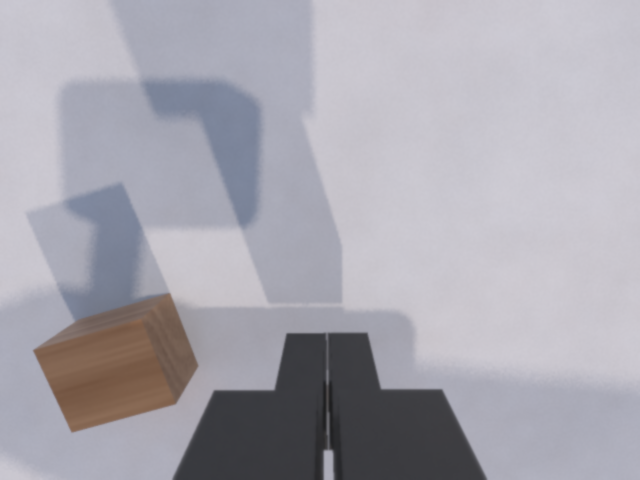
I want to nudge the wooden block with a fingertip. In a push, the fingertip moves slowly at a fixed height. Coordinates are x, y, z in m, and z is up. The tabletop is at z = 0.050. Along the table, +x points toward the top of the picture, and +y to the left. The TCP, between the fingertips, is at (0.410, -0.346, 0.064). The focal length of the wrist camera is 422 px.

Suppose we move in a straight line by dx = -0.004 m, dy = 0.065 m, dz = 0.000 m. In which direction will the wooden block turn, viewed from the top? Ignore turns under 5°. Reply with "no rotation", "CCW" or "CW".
CW

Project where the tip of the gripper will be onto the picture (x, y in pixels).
(113, 371)

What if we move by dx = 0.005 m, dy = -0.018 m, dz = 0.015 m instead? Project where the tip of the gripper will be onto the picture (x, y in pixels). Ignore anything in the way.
(395, 370)
